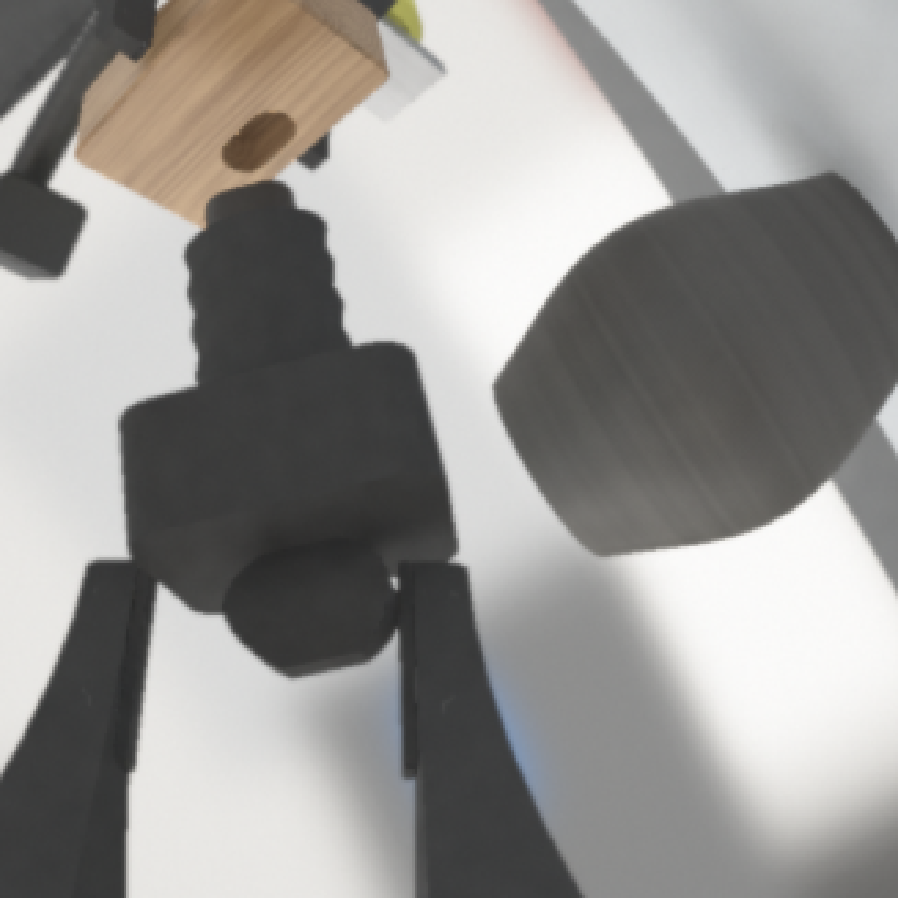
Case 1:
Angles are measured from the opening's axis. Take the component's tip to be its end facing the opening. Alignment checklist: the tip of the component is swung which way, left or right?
left
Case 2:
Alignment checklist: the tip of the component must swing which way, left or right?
right
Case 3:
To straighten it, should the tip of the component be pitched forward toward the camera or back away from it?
The tip should be pitched back away from the camera.
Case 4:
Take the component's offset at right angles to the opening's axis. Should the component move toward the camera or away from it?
away
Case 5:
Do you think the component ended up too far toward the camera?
Yes
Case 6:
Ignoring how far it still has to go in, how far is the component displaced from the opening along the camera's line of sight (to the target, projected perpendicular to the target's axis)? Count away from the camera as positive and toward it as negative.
-3.9 mm
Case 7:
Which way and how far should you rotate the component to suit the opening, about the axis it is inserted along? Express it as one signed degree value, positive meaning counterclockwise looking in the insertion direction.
+35°
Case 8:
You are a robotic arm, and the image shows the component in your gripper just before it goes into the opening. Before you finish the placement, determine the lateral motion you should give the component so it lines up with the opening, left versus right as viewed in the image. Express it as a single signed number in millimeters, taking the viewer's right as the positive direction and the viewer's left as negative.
+2.0 mm
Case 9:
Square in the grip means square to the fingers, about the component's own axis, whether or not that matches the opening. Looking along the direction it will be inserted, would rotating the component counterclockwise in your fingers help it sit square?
No
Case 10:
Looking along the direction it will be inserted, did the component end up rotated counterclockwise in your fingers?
Yes
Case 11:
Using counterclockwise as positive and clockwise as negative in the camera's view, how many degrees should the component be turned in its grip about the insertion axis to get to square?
-9°
